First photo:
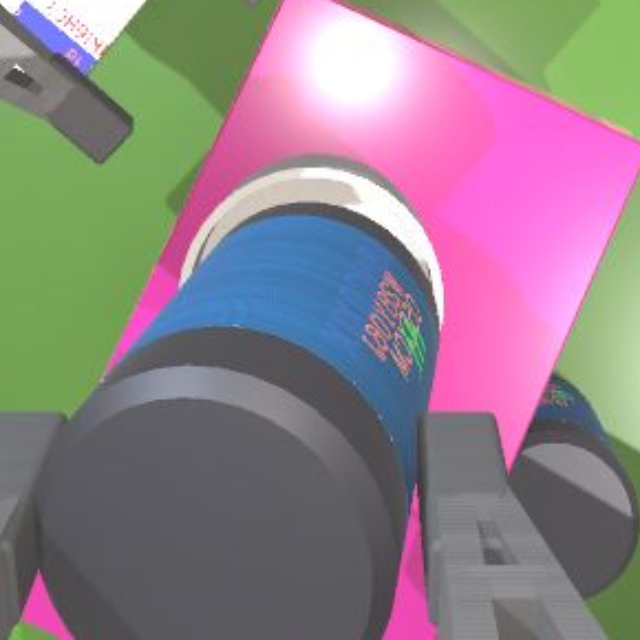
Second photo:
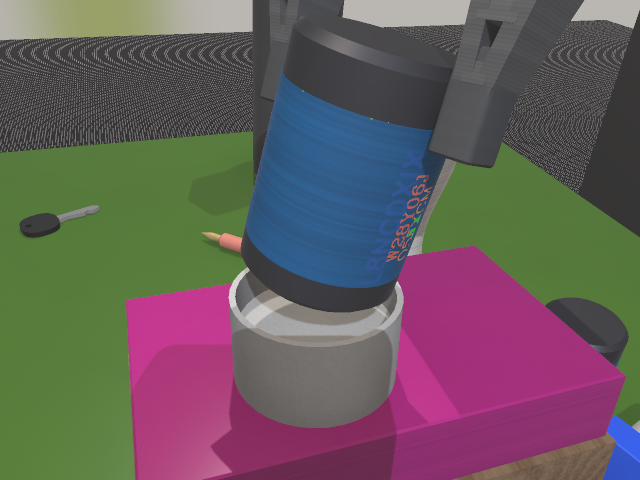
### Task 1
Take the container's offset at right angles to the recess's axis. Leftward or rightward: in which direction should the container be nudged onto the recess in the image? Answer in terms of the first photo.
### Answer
Leftward

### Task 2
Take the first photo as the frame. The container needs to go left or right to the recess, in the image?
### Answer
Left

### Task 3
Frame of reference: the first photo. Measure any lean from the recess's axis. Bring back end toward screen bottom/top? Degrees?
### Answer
Toward screen top, 10°

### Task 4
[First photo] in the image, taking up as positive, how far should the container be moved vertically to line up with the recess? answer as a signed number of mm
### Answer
+1 mm

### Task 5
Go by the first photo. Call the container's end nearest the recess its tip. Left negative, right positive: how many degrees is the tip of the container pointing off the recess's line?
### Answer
10°

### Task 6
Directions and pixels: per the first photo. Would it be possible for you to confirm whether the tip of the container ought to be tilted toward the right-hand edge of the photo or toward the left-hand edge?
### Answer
It ought to be tilted toward the left-hand edge.
